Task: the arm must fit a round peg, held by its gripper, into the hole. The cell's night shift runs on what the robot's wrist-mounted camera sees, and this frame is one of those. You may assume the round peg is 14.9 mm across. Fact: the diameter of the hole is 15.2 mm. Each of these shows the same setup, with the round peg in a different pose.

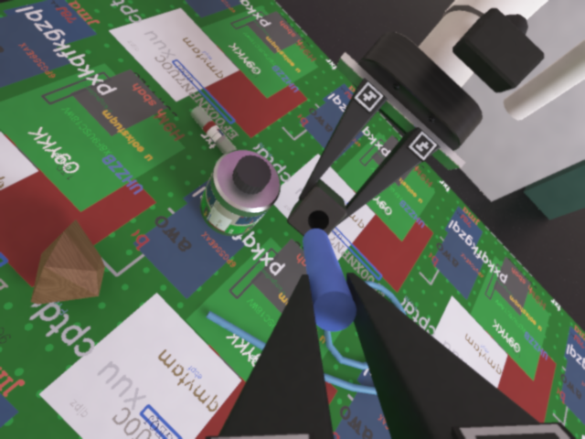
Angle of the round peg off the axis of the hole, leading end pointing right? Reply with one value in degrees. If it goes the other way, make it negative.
-7
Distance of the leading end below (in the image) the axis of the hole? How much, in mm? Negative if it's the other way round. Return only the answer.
0.0
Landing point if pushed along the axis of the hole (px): [318, 220]

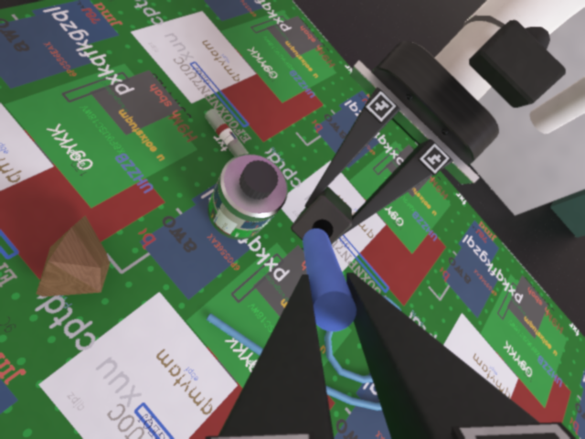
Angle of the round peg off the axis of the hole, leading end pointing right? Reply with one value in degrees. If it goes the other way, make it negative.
-10
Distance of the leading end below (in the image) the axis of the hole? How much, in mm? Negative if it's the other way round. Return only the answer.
-4.8
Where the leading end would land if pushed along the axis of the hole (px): [322, 223]

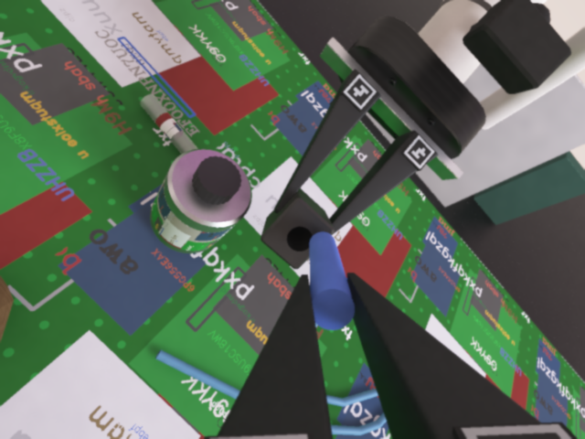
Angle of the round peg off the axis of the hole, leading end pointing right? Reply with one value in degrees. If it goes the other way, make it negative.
3
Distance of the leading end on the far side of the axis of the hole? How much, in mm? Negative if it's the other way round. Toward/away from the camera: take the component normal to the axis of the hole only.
4.9
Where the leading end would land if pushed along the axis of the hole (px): [321, 242]

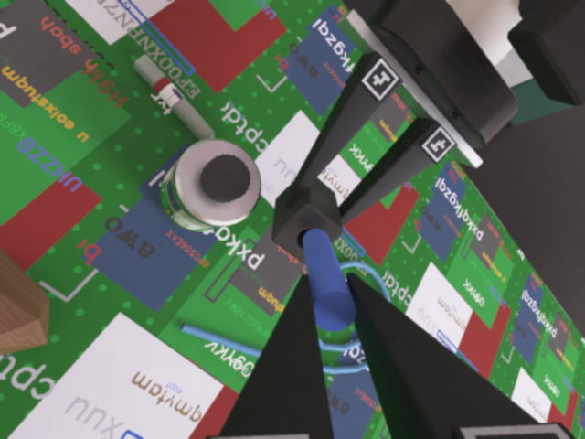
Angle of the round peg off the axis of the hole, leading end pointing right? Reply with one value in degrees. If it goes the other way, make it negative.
-3
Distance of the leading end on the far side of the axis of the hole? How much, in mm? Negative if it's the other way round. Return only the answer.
-4.0
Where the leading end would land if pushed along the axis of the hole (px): [315, 233]

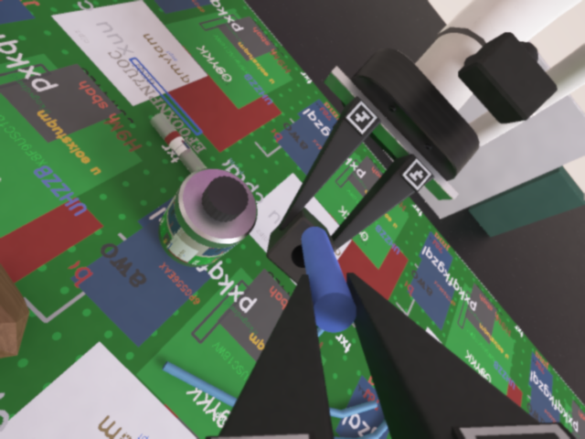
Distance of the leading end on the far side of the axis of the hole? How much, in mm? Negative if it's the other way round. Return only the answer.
-12.1
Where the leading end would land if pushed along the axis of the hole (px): [313, 234]

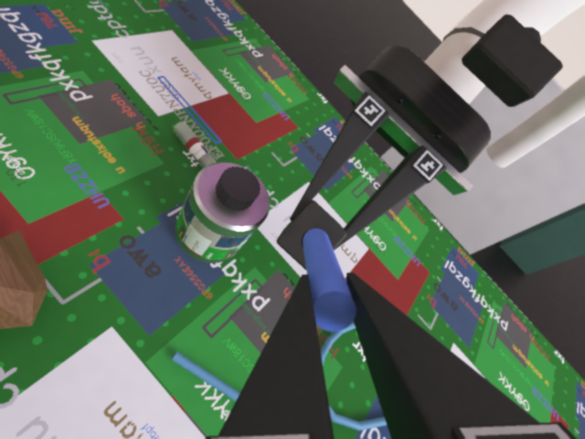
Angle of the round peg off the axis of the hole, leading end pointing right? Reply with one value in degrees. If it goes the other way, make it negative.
-4
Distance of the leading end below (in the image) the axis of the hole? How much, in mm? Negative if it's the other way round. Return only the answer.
-2.3
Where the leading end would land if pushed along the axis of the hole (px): [315, 238]
